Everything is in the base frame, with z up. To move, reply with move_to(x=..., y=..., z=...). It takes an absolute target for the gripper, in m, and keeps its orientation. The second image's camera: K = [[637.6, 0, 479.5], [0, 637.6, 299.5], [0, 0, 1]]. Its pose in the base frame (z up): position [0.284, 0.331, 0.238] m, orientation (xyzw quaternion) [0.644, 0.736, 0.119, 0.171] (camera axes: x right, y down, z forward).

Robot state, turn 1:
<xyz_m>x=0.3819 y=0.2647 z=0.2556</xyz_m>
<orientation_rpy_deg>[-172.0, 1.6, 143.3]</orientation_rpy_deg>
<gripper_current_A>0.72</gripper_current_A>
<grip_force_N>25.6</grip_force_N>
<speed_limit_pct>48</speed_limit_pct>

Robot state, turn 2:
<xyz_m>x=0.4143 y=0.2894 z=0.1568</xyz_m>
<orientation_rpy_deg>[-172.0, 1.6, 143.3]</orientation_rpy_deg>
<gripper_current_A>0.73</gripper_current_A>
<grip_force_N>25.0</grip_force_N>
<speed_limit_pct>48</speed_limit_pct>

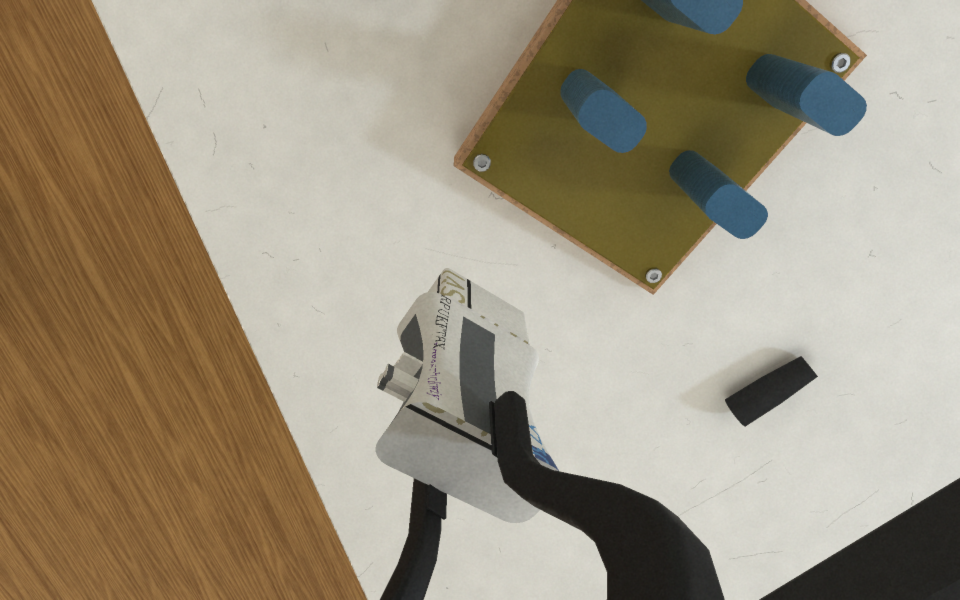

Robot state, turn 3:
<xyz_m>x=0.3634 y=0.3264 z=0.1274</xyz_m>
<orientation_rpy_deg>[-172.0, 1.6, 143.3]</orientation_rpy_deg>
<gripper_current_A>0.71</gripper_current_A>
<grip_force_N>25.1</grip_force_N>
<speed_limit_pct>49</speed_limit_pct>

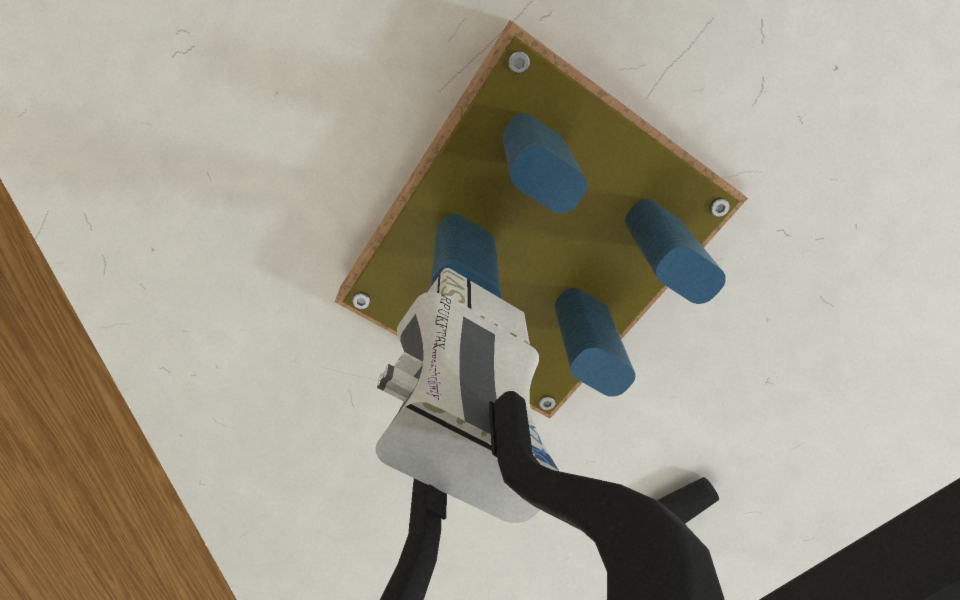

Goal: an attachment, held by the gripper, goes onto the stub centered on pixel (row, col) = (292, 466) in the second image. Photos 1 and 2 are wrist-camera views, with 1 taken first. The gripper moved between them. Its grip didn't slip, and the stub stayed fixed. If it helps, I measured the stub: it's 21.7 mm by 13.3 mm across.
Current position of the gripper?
x=0.3634 y=0.3264 z=0.1274
